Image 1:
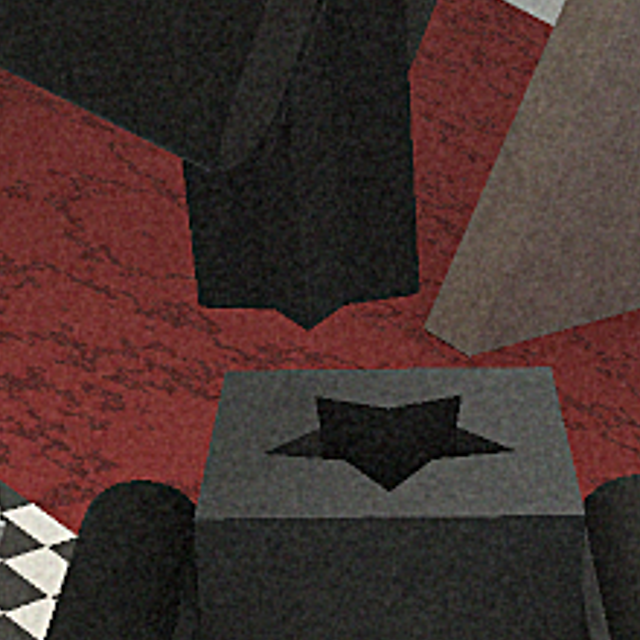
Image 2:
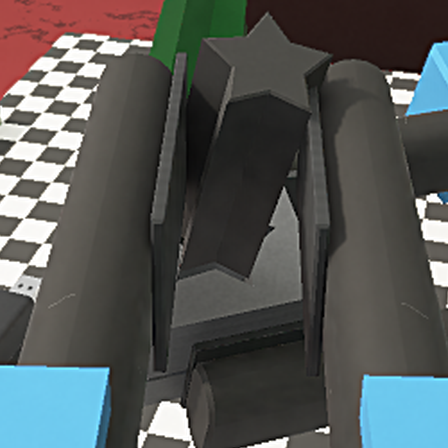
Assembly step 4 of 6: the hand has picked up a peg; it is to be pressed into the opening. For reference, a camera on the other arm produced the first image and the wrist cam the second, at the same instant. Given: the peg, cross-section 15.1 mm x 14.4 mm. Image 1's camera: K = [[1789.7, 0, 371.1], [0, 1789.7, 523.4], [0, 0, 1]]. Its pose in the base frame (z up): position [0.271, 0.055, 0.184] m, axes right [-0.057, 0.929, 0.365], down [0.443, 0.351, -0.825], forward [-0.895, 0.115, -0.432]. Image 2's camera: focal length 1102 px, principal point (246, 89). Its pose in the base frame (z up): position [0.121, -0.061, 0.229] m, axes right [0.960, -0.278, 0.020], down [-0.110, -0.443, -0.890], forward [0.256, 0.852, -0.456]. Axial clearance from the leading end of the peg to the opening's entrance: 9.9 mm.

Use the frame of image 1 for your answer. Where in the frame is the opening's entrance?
(388, 436)
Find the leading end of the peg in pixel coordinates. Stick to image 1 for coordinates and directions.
(310, 289)
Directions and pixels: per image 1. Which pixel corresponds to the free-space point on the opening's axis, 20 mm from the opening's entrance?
(385, 154)
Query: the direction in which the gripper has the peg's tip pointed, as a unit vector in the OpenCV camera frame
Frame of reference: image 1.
[0.06, 0.87, 0.49]
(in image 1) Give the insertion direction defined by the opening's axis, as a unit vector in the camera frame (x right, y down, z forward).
[0.01, 0.90, 0.44]
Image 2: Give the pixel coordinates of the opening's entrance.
(216, 239)
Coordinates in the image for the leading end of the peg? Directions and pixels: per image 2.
(214, 235)
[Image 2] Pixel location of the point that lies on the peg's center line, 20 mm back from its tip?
(241, 148)
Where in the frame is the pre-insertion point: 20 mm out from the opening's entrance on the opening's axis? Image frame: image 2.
(231, 155)
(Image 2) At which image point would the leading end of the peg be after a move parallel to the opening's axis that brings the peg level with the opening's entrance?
(207, 273)
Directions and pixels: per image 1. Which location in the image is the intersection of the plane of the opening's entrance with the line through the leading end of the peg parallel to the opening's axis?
(314, 420)
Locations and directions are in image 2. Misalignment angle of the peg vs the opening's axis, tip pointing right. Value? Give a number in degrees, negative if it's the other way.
-4
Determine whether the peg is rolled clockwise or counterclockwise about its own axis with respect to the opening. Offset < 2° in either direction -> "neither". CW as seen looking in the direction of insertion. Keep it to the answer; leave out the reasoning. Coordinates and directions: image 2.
neither
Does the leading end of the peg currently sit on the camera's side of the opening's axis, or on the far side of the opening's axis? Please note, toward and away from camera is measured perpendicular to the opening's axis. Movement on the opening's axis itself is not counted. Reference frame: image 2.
camera's side
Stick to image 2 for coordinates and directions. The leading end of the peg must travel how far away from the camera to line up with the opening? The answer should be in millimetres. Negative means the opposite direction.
6.1
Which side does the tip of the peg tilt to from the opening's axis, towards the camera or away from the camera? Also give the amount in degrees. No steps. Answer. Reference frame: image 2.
1° away
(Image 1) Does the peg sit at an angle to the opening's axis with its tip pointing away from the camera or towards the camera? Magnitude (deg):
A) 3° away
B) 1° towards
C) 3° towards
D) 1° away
A
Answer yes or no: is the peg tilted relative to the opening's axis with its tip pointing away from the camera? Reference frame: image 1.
yes
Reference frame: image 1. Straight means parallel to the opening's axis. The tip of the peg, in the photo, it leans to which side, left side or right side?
right
